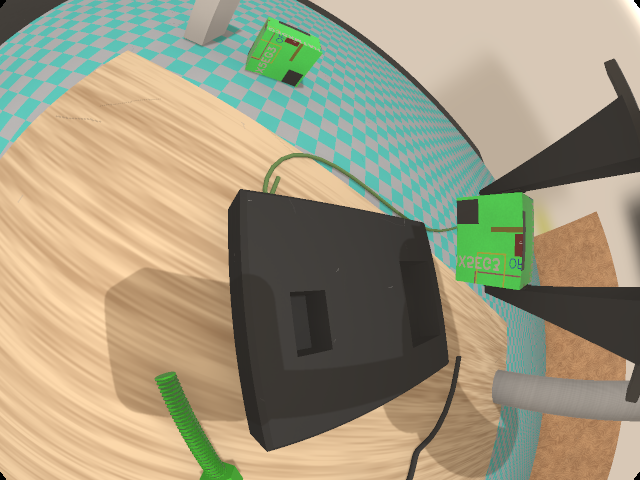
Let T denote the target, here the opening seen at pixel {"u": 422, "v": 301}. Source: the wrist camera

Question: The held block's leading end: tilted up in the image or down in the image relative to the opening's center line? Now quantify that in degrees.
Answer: Up, 19°
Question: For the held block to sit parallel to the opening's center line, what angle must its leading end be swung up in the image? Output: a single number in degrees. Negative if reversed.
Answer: -19
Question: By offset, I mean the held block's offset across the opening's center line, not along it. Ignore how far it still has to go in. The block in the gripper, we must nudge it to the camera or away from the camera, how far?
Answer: To the camera, 10.8 mm.
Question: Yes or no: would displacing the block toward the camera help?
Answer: Yes
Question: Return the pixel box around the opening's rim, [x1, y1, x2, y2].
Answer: [399, 261, 440, 348]
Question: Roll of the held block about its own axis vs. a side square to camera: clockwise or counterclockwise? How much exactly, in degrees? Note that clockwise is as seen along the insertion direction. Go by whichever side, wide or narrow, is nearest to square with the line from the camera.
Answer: Counterclockwise, 1°
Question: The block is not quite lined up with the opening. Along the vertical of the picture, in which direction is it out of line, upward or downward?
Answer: Upward
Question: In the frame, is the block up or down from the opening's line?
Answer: It's up from the line in the frame.
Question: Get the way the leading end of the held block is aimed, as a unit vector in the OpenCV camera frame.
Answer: [-0.47, -0.03, 0.88]
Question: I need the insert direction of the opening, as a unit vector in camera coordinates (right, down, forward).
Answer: [-0.55, 0.31, 0.77]
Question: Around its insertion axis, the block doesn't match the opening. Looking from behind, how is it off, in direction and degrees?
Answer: Counter-clockwise by 3°
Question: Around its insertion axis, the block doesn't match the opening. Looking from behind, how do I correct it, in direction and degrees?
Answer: Clockwise by 3°
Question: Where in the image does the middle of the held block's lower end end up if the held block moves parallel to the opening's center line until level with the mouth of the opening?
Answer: [422, 255]
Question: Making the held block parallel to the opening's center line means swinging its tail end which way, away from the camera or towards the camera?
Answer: Away
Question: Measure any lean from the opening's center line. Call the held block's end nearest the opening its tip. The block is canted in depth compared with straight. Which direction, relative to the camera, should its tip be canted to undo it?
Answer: Toward the camera
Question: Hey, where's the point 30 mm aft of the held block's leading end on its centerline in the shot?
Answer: [524, 240]
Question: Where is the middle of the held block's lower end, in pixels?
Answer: [468, 239]
